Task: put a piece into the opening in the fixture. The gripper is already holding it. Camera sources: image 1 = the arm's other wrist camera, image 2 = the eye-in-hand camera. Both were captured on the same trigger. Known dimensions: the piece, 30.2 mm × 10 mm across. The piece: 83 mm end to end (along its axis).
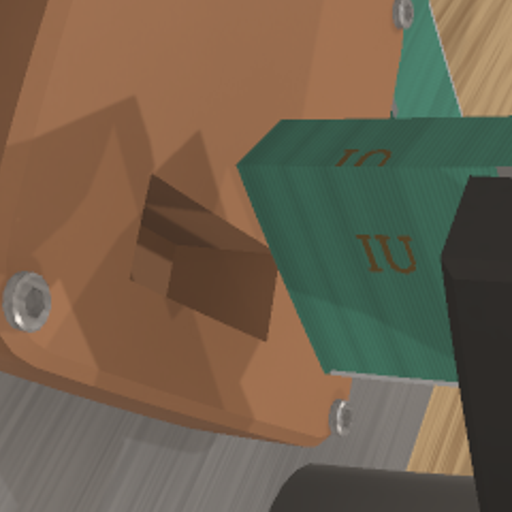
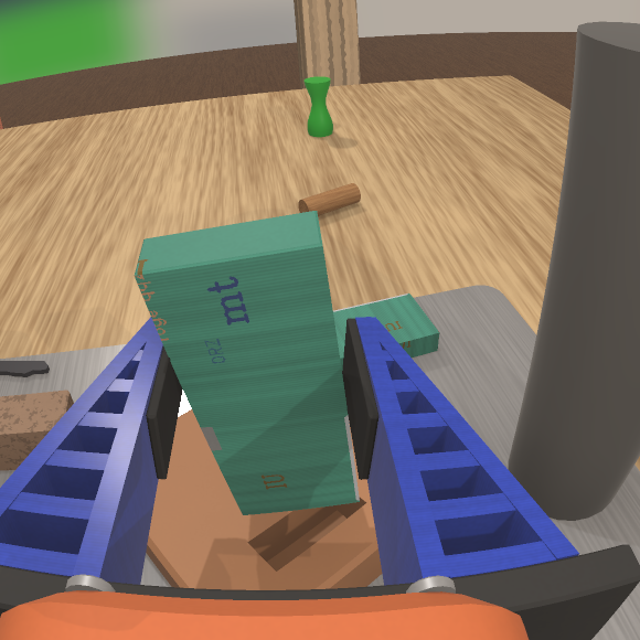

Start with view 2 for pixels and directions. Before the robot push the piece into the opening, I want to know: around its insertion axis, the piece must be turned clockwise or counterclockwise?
Counterclockwise

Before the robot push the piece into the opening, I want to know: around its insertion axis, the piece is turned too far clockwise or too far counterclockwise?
Too far clockwise

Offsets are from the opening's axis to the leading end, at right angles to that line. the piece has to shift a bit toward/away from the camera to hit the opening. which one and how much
toward, 2.4 mm

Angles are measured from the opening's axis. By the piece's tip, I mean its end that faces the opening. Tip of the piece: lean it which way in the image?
Left

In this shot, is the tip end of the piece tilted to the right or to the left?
It's tilted to the right.

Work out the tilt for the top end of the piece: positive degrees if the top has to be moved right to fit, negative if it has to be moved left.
+6°

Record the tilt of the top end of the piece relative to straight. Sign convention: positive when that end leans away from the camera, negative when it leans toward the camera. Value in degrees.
-5°

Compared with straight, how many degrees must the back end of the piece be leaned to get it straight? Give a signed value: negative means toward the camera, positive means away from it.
+5°

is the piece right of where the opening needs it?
no

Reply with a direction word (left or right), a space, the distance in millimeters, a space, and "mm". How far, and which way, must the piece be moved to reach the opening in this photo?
right 1.6 mm

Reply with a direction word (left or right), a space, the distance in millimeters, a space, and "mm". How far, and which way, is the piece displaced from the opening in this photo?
left 1.6 mm
